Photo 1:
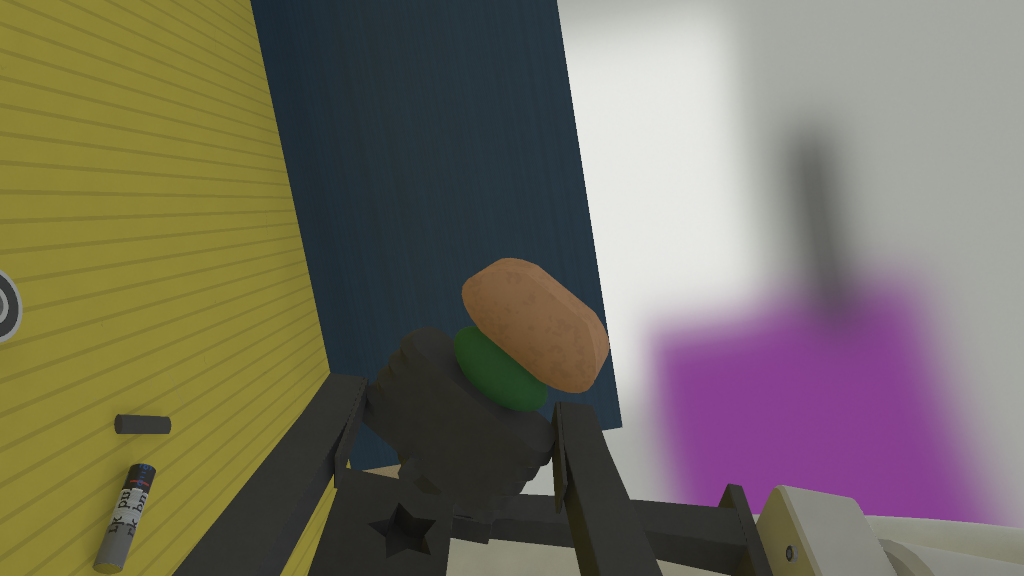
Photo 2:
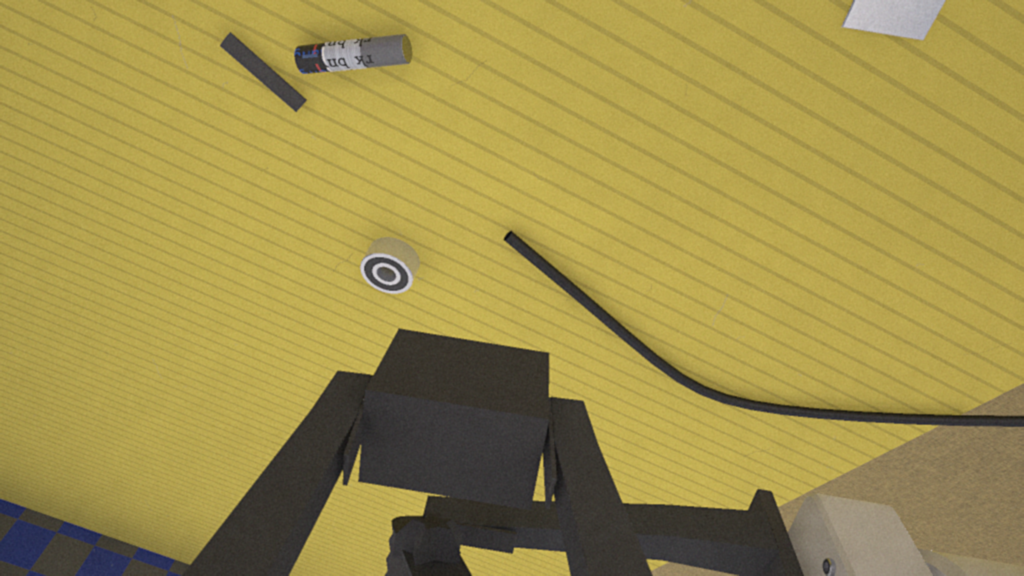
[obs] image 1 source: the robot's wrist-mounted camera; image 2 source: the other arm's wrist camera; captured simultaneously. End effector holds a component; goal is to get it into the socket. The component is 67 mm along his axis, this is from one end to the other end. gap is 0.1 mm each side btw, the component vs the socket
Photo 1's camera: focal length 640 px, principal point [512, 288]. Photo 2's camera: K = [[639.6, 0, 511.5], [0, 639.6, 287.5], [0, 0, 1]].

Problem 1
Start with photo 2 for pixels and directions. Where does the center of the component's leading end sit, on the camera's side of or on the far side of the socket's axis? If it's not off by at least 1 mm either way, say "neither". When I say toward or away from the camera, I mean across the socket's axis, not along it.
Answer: far side

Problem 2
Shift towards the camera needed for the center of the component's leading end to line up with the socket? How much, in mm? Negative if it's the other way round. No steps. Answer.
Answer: 1.4

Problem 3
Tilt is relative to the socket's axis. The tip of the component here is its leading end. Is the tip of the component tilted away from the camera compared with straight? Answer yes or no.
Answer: yes

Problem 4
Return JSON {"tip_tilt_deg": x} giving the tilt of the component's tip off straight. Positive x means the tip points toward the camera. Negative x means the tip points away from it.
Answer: {"tip_tilt_deg": -19}

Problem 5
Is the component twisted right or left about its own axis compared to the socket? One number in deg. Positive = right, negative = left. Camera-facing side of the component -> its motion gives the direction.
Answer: 21
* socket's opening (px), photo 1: [404, 531]
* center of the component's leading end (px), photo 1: [414, 473]
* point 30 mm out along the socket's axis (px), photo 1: [426, 451]
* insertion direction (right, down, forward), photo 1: [-0.27, 0.86, 0.43]
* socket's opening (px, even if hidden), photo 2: [444, 462]
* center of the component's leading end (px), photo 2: [434, 521]
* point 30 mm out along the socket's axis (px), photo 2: [432, 549]
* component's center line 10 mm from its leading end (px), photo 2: [429, 556]
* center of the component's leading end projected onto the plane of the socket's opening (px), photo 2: [442, 459]
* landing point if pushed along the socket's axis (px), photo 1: [399, 528]

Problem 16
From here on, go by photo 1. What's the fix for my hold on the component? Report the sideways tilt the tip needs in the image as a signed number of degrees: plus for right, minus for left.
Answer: 19°

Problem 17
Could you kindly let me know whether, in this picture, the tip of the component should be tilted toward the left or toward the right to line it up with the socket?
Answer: The tip should be tilted toward the right.
